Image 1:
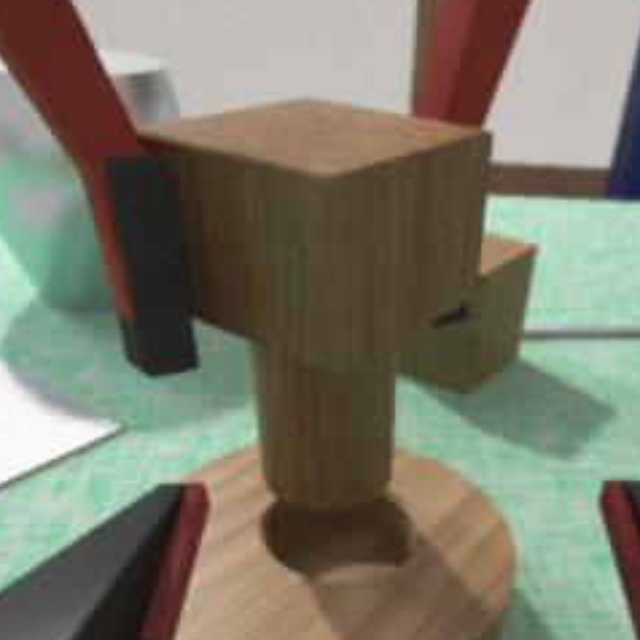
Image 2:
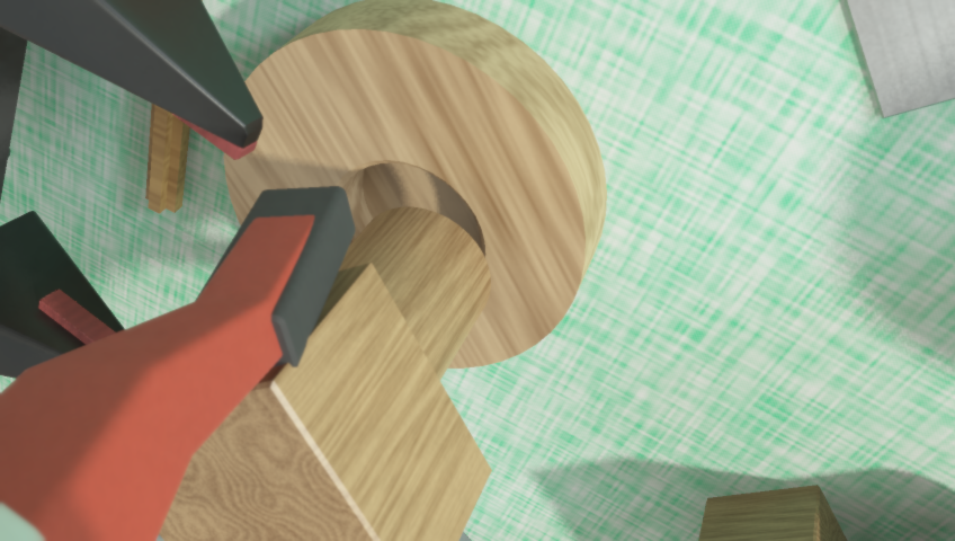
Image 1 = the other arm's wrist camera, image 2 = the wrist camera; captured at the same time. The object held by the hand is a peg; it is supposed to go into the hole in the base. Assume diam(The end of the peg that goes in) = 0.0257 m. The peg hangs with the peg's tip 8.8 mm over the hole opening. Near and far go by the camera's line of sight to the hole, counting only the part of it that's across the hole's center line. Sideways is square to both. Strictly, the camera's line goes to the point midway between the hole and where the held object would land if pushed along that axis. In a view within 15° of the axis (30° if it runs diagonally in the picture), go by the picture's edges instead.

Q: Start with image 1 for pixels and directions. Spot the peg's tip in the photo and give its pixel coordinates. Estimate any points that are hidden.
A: (327, 469)

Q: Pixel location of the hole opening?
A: (341, 526)

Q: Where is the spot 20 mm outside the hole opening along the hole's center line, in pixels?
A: (343, 439)

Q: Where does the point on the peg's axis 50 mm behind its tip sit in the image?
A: (319, 200)

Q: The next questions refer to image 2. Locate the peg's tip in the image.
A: (423, 269)

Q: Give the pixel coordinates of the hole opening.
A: (405, 235)

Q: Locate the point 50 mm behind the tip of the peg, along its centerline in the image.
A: (281, 463)

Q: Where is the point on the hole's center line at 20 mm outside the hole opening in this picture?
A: (359, 297)

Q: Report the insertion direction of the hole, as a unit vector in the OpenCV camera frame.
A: [0.34, -0.56, 0.75]

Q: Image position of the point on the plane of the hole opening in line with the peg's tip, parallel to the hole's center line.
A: (441, 243)

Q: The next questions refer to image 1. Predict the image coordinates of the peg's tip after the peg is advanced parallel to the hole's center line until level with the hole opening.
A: (327, 505)

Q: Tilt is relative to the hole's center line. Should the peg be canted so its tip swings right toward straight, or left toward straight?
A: Left

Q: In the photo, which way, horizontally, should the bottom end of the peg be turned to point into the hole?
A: Left

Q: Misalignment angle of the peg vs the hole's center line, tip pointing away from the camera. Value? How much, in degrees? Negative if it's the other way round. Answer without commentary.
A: 1

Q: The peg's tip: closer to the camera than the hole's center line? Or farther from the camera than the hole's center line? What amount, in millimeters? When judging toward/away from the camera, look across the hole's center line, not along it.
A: Farther, 6.8 mm

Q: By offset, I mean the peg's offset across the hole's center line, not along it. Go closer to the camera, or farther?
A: Closer.
